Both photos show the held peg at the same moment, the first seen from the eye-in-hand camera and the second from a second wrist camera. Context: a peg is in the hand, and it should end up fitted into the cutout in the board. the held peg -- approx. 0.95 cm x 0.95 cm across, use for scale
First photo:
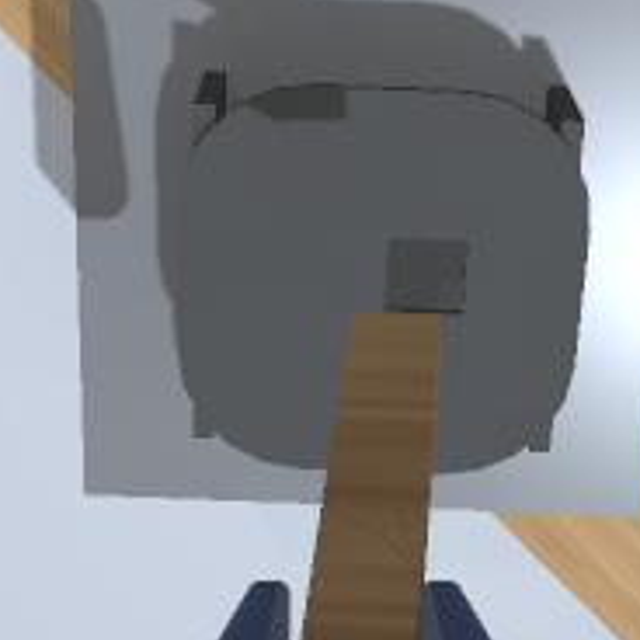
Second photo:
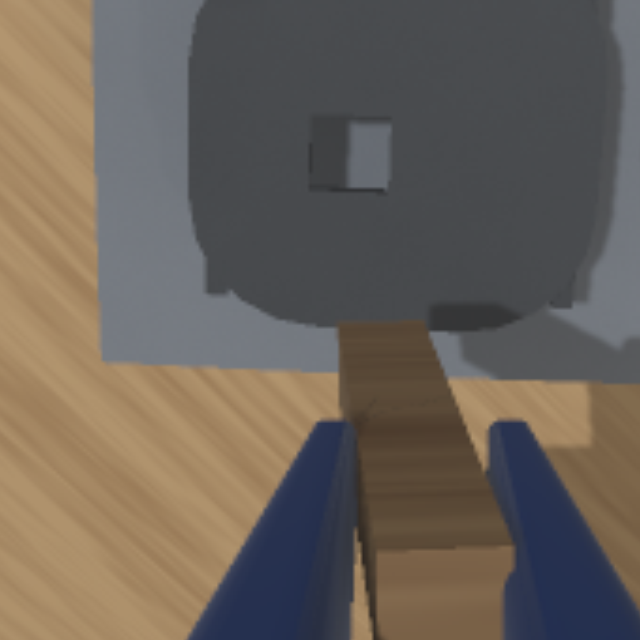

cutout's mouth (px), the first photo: (425, 276)
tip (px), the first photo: (396, 348)
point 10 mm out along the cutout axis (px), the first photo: (428, 304)
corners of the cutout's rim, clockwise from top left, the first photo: (388, 237), (468, 241), (462, 314), (384, 311)
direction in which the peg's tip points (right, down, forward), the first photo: [0.09, -0.59, 0.80]
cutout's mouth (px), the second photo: (349, 154)
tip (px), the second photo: (381, 363)
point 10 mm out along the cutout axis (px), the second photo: (346, 178)
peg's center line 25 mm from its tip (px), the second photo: (397, 427)
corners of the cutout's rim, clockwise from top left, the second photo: (310, 114), (391, 117), (388, 193), (308, 190)
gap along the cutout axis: 45.0 mm
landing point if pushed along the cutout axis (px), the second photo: (388, 218)
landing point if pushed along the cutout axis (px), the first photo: (388, 212)
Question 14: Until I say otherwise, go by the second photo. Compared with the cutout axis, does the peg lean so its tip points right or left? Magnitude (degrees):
4° left
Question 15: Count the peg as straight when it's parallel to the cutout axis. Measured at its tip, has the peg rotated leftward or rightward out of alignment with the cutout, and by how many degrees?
Leftward, 4°
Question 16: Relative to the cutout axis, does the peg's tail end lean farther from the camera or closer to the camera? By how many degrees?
12° closer
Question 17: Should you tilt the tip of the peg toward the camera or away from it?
toward
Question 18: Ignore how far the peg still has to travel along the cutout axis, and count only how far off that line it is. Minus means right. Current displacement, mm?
-5.9 mm
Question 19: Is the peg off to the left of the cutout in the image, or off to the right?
It's off to the right.
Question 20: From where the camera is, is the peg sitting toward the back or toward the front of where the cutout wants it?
back
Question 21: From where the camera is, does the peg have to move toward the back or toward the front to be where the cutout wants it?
front
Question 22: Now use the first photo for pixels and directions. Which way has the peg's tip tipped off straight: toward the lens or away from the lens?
Toward the lens, by 11°.
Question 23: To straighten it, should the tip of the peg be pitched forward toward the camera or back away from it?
The tip should be pitched back away from the camera.
